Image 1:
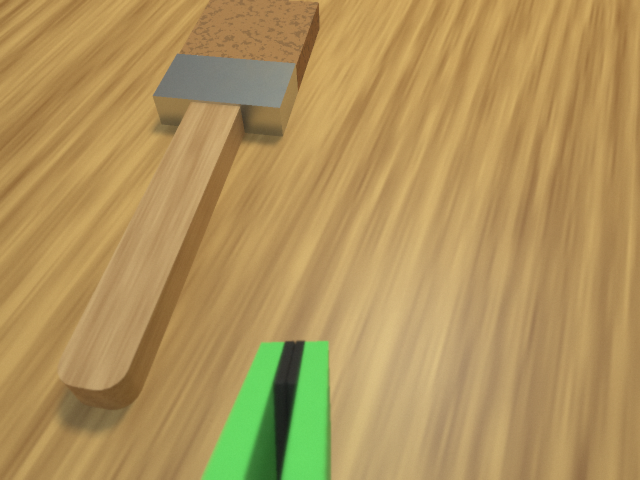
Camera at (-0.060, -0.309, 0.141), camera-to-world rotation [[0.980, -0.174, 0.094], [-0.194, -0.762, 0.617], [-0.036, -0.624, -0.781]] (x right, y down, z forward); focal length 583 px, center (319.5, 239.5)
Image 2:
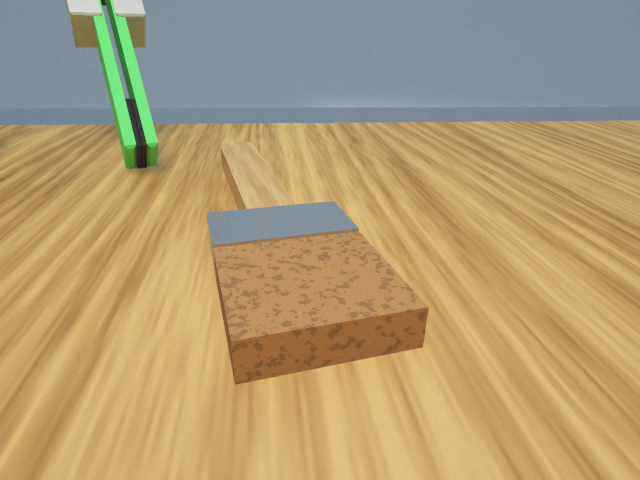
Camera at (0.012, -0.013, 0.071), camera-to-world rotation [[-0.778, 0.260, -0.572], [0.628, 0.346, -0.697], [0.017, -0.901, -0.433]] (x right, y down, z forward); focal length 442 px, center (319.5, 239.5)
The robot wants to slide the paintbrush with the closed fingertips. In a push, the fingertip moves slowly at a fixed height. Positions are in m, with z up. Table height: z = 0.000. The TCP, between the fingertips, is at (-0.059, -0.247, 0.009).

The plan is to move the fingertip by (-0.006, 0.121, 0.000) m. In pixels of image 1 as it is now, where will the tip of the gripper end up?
(226, 88)

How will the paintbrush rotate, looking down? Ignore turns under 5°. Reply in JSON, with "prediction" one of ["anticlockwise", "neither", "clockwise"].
{"prediction": "neither"}

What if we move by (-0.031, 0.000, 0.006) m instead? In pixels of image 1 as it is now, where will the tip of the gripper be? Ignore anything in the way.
(159, 401)
